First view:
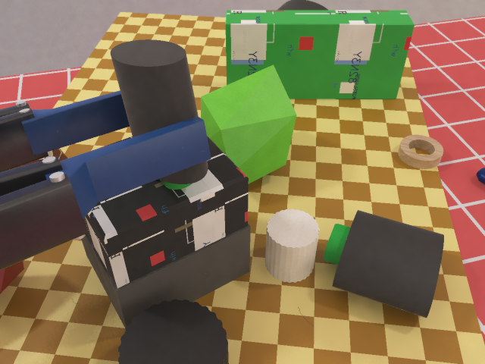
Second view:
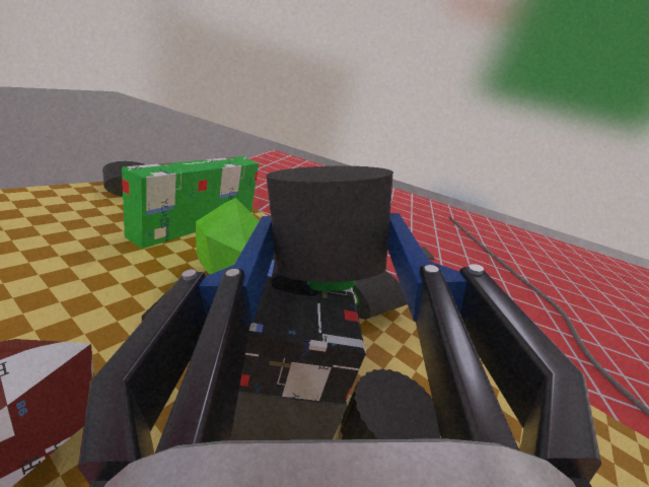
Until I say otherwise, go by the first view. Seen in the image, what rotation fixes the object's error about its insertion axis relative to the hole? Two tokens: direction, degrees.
anticlockwise 3

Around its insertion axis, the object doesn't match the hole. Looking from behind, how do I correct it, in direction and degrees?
Counter-clockwise by 3°

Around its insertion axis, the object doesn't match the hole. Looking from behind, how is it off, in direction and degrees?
Clockwise by 3°

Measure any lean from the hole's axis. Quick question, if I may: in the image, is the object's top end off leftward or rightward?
It is off 5° leftward.

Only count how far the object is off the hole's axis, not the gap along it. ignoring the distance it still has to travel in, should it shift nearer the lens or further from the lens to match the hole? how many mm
further from the lens, 16.8 mm

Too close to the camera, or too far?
Too close.

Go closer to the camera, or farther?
Farther.

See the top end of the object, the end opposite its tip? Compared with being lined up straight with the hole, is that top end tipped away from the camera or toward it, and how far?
Away from the camera, 15 degrees.

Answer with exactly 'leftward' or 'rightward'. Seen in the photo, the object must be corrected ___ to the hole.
leftward

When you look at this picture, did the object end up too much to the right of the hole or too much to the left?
right
